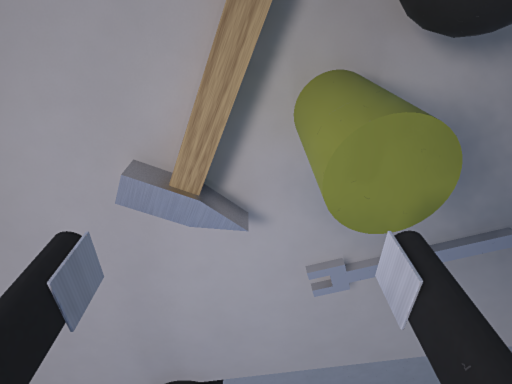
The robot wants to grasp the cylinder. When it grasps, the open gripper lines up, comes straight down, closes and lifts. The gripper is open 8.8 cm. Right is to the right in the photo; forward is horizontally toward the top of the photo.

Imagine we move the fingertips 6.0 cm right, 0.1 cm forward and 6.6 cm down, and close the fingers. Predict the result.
It's held firmly, and lifts cleanly.

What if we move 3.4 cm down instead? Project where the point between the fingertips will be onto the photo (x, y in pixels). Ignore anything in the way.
(242, 196)

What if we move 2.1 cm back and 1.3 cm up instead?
(240, 333)
